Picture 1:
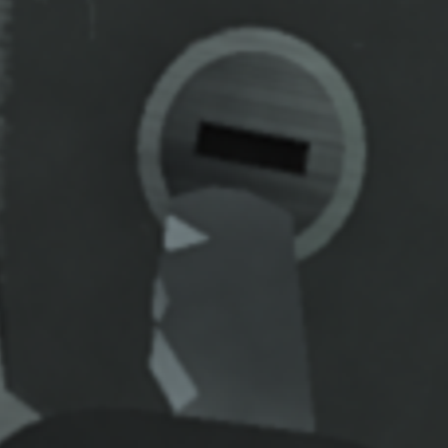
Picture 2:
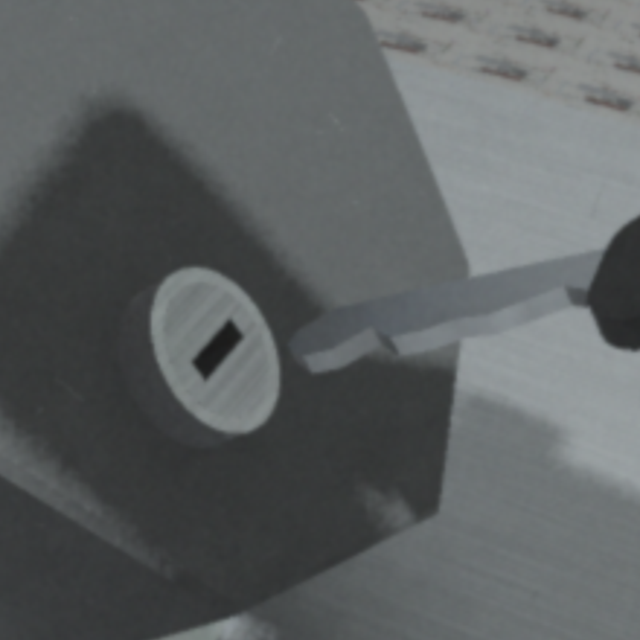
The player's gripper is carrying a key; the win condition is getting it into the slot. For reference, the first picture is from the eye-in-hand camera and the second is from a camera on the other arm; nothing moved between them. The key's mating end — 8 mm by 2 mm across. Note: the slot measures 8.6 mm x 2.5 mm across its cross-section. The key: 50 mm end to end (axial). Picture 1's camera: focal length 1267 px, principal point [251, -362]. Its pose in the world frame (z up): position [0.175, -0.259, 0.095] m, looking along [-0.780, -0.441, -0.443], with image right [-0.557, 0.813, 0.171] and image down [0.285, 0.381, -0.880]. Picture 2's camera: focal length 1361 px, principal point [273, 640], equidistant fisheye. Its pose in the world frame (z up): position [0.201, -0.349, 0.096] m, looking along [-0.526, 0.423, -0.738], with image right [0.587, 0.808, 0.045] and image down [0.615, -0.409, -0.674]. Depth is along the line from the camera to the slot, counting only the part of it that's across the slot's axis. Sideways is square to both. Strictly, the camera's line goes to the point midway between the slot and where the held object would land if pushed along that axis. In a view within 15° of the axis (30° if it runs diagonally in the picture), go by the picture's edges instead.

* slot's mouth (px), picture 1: [252, 148]
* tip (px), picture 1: [228, 204]
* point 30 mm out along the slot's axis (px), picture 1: [278, 227]
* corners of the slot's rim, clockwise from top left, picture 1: [199, 119], [310, 141], [305, 176], [193, 154]
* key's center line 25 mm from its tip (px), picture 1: [223, 389]
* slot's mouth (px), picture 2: [217, 349]
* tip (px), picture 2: [297, 346]
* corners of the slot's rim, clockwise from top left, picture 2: [230, 317], [244, 337], [205, 382], [190, 361]
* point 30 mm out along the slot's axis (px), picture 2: [464, 235]
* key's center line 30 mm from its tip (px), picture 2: [595, 283]
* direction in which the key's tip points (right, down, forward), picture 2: [-0.79, 0.06, 0.60]
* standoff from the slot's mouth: 9.5 mm
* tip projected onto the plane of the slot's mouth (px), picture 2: [226, 378]
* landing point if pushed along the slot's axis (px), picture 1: [225, 181]
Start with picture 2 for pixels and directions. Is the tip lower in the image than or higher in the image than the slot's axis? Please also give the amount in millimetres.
lower, 3.0 mm
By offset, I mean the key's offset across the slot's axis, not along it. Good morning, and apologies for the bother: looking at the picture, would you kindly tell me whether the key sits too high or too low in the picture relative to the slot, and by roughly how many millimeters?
Too low, by 3.0 mm
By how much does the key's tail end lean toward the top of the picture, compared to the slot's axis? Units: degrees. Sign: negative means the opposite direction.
-9
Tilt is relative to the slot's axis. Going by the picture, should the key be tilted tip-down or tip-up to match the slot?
tip-down
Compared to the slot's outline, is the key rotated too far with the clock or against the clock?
against
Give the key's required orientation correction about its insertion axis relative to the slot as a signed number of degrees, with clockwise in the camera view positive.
4°
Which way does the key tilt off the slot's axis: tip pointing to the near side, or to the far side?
near side
